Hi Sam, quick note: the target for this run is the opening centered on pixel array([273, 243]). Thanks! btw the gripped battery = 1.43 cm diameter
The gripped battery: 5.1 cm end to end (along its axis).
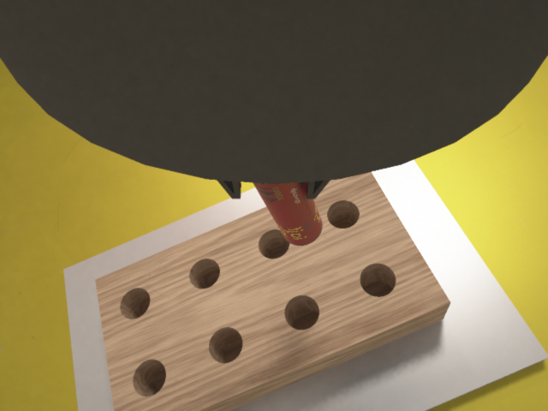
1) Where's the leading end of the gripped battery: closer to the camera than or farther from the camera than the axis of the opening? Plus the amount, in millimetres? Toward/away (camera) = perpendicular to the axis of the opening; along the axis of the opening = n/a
closer, 22.5 mm

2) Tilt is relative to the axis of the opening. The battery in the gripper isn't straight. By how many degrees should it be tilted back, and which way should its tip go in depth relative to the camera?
2°, tip away from the camera

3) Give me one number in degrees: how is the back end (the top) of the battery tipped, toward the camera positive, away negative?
-2°

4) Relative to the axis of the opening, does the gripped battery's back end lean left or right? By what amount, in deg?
left, 3°
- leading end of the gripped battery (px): (302, 227)
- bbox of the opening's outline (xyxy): [258, 229, 289, 258]
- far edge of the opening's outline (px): (268, 230)
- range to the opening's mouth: 20.6 cm
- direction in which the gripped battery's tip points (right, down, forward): [0.27, 0.49, 0.83]
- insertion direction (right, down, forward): [0.20, 0.48, 0.85]
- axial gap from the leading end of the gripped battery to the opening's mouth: 47.2 mm
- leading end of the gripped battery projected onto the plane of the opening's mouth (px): (318, 275)
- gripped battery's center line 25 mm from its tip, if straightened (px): (290, 190)
